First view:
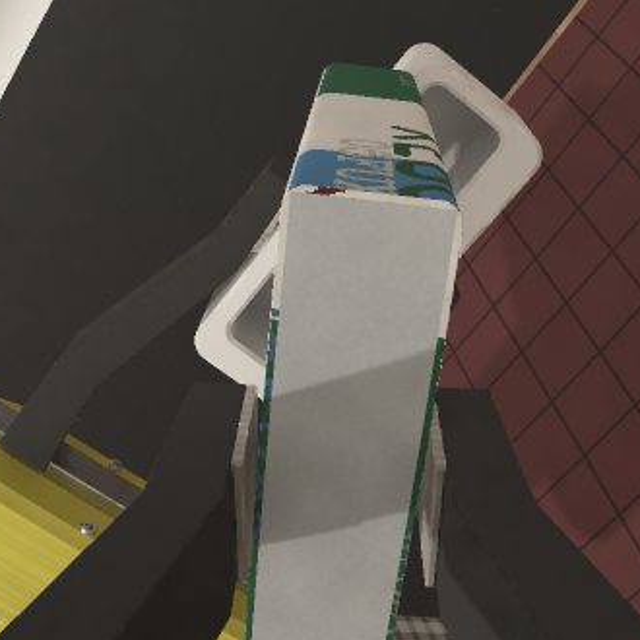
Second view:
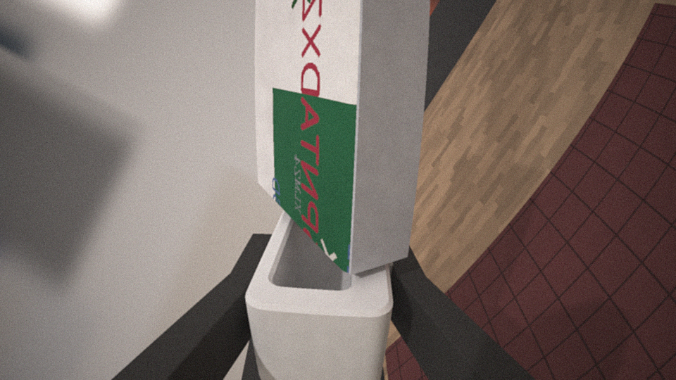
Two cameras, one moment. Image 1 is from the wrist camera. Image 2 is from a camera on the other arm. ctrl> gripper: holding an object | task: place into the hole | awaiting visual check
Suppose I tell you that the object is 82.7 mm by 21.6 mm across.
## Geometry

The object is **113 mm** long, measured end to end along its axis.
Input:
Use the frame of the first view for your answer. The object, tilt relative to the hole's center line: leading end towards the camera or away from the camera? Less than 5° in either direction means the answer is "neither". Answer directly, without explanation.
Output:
neither
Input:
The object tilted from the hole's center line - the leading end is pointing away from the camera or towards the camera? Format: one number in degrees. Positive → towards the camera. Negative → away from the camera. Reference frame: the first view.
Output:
0
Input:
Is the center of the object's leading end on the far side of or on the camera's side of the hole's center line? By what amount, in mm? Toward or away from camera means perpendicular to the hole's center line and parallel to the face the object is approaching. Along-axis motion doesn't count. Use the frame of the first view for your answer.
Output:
1.7 mm to the camera's side
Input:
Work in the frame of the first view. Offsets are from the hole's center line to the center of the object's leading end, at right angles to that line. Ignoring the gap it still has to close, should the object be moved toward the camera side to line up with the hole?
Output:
No
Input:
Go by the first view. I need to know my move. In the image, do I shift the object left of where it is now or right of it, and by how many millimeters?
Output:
Right of it, 2.4 mm
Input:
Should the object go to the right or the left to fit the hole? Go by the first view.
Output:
It should go to the right.
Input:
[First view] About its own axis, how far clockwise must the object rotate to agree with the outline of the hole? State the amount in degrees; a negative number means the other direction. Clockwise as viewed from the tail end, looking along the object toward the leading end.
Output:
32
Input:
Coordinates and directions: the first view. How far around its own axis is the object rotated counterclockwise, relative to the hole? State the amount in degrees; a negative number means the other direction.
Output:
32
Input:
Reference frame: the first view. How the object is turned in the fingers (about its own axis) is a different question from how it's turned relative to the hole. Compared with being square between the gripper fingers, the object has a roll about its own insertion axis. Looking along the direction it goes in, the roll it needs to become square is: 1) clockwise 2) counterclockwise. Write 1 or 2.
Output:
2
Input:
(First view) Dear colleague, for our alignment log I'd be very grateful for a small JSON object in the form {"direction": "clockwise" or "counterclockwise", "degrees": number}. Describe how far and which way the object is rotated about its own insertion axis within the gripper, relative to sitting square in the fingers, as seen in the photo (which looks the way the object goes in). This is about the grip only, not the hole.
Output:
{"direction": "clockwise", "degrees": 5}
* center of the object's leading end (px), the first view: (350, 236)
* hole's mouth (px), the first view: (360, 239)
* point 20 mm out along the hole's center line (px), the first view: (359, 267)
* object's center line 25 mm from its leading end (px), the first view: (348, 271)
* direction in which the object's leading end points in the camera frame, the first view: [0.02, -0.34, 0.94]
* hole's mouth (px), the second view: (323, 218)
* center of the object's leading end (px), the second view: (316, 210)
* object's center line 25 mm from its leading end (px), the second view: (316, 144)
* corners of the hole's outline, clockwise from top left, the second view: (309, 179), (355, 181), (351, 288), (269, 283)
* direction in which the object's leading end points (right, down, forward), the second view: [-0.03, 0.93, 0.36]
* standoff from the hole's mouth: 3.0 mm
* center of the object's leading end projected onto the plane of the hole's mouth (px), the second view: (316, 217)
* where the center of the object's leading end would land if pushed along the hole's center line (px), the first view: (350, 232)
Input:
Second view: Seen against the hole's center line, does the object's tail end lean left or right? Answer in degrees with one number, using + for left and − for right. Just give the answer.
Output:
0
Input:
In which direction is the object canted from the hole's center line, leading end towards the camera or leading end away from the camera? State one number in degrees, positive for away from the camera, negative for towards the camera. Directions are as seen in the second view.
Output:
-1
